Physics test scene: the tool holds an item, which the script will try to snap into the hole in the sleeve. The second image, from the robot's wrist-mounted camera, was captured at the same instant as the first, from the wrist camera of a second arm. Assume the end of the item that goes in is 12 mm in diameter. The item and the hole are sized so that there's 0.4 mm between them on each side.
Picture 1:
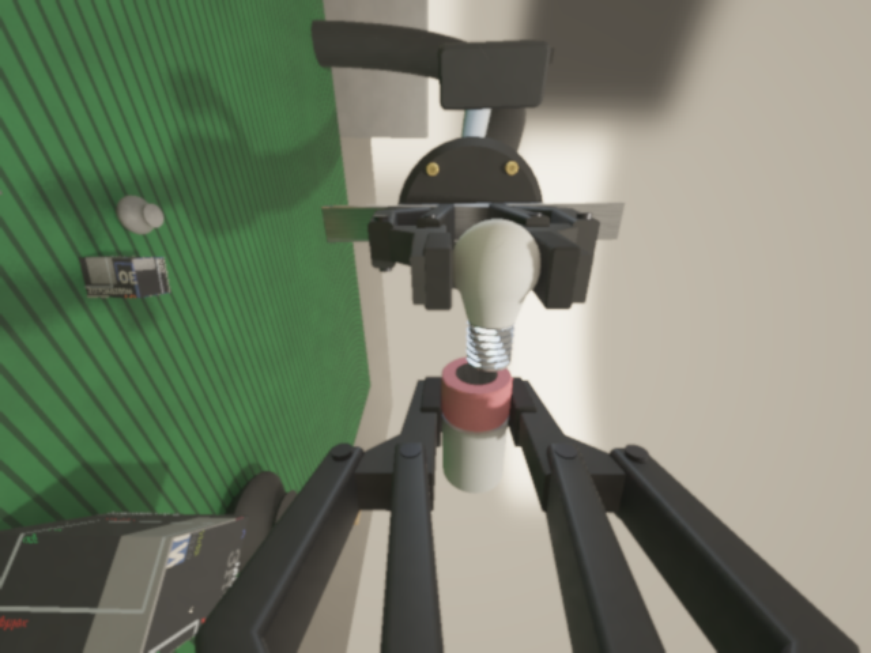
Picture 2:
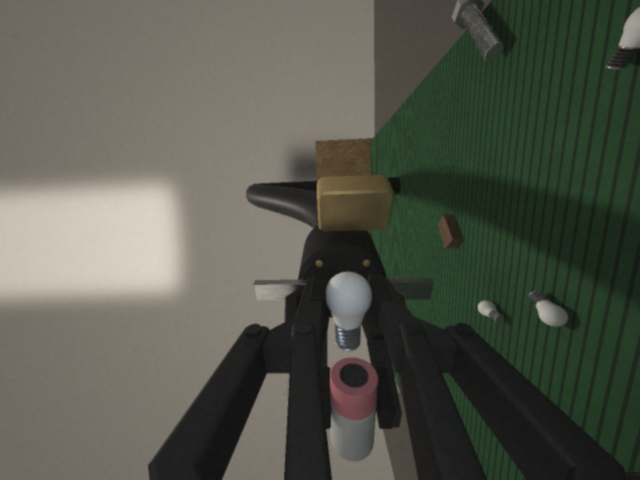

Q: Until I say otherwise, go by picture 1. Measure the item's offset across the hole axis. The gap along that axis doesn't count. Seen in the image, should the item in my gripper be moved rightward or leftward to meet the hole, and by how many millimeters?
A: Leftward, 3.2 mm
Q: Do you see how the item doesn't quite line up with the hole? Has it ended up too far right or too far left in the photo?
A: It's ended up too far right.
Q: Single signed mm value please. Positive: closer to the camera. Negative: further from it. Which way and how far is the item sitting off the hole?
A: 8.4
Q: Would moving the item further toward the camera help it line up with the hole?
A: No
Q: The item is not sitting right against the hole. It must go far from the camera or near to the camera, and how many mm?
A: Far from the camera, by 8.4 mm.
